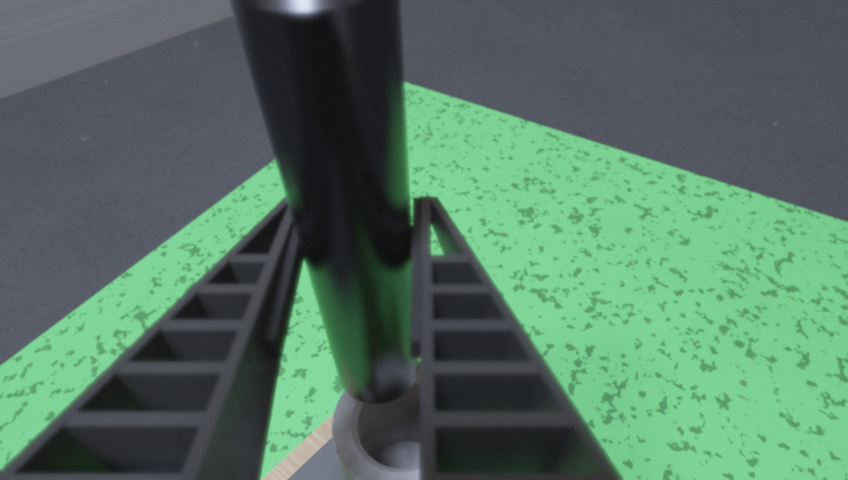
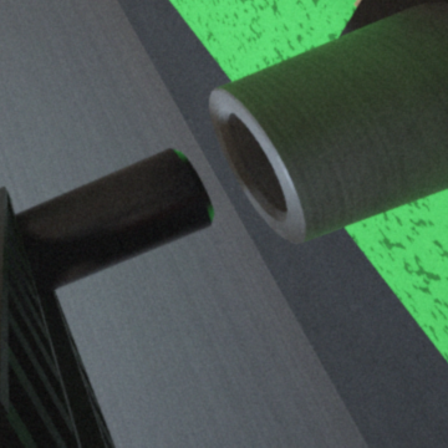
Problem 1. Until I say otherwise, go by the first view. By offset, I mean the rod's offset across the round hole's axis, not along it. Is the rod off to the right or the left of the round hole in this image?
The left
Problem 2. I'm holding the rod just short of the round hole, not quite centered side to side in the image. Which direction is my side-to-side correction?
Rightward.
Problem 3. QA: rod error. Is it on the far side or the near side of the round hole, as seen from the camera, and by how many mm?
Far side, 8.8 mm
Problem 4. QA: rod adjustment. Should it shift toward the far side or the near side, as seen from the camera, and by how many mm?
Near side, 8.8 mm
